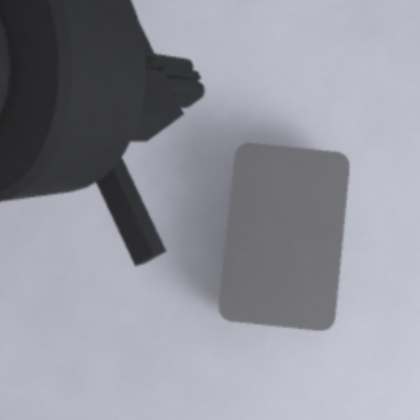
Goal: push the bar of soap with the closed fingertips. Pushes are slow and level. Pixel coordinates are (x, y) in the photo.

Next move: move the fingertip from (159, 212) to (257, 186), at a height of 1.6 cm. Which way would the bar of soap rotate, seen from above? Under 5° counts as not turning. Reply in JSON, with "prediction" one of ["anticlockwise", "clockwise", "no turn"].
{"prediction": "clockwise"}
